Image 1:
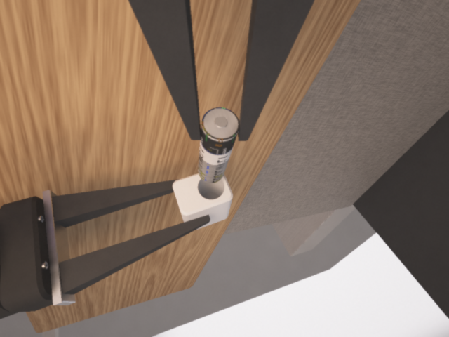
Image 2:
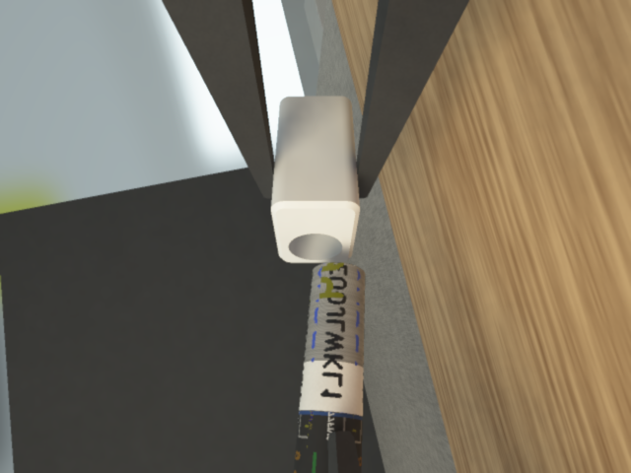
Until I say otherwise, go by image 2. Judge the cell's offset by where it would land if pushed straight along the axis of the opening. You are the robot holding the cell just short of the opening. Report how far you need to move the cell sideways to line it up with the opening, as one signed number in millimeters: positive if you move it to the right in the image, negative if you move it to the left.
-9.2 mm

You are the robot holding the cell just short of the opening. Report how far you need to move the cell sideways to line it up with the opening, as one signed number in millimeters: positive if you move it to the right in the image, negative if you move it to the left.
-9.2 mm

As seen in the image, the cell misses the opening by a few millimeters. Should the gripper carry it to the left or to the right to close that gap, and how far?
To the left, 9.2 mm

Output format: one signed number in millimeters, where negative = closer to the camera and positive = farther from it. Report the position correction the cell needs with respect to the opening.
-3.6

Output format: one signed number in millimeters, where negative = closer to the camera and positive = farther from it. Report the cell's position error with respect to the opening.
3.6

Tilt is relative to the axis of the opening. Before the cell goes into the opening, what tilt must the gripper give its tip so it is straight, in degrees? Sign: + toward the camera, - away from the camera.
-2°

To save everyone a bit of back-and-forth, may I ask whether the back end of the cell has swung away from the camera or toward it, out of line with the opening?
Away

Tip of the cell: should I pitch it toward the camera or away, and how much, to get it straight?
Away, 2°

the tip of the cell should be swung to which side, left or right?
left

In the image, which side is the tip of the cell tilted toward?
Right

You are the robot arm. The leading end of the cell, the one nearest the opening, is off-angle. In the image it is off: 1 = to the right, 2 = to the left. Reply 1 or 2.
1
